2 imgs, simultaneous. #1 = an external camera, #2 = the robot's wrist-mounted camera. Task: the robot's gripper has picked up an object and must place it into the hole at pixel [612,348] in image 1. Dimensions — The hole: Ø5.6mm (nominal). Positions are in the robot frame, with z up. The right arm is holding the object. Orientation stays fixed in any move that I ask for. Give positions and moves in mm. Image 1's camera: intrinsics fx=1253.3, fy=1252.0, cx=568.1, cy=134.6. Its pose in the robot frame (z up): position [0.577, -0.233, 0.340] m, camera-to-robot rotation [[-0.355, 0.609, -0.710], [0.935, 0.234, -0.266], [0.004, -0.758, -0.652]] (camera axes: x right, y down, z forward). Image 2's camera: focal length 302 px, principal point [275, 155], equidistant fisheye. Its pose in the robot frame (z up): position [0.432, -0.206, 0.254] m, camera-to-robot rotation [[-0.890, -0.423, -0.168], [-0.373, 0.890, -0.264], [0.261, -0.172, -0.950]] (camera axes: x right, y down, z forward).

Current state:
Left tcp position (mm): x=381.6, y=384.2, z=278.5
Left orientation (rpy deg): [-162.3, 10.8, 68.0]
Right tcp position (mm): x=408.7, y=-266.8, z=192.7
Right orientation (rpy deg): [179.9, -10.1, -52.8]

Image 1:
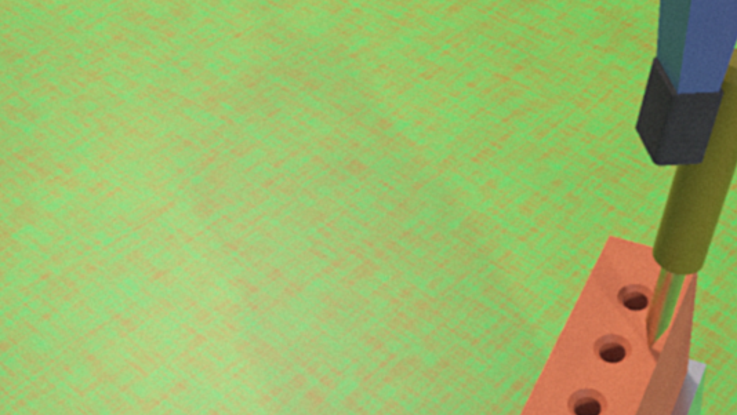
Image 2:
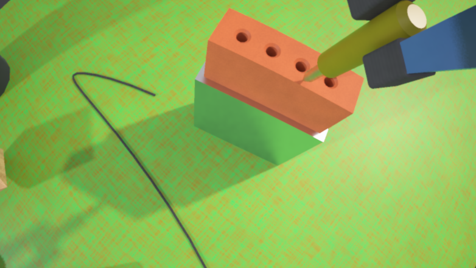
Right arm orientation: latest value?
[179.9, -10.1, -52.8]
